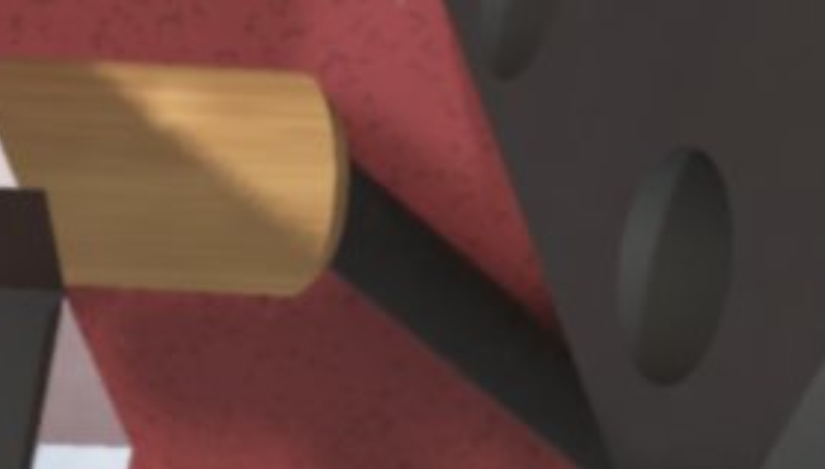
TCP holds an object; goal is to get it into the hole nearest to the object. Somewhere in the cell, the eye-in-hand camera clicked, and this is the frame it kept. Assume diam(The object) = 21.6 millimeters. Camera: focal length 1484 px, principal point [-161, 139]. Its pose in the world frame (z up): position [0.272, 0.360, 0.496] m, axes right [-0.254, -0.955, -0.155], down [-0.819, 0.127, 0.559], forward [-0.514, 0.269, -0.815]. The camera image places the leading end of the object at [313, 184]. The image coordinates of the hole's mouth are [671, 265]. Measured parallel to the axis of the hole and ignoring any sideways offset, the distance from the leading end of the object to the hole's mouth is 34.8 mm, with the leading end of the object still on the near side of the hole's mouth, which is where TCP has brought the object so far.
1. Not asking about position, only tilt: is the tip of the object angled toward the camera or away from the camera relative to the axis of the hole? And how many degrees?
away, 8 degrees
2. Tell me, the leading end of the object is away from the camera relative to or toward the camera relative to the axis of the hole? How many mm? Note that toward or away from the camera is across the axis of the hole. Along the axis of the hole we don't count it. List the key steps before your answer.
Tip at [313, 184], hole at [671, 265]
Gap along the axis ≈ 34.8 mm
Pushed straight in, it lands at [688, 233]
Its miss has a component of 13.1 px toward the camera
Scale that way ≈ 4.91 px/mm
Offset = 13.1 / 4.91 = 2.7 mm
Answer: toward, 2.7 mm
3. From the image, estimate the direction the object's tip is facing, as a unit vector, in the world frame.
[-0.31, -0.94, -0.15]
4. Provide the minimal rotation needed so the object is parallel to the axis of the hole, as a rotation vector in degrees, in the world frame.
[-8, 3, 1]
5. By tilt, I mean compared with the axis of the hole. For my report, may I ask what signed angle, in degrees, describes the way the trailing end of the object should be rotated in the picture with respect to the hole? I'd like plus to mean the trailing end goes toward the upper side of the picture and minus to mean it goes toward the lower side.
+4°
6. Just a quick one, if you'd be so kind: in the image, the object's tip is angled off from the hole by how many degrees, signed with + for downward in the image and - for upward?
-4°
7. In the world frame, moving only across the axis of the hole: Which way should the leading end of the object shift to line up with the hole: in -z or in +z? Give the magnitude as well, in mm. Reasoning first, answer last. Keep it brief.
Move down in the image ≈ 3.3 mm, along [-0.78, 0.25, 0.57]
Move away from the camera ≈ 2.7 mm, along [-0.55, 0.18, -0.82]
z: 3.3 × 0.57 + 2.7 × -0.82 = -0.3 mm
Answer: -z, 0.3 mm
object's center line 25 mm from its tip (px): [57, 171]
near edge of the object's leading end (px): [347, 187]
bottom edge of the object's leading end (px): [308, 275]
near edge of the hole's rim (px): [731, 275]
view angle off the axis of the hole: 66 degrees
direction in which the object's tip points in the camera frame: [1.00, 0.05, 0.03]
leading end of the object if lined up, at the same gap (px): [303, 217]
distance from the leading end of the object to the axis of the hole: 4.2 mm
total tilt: 9 degrees
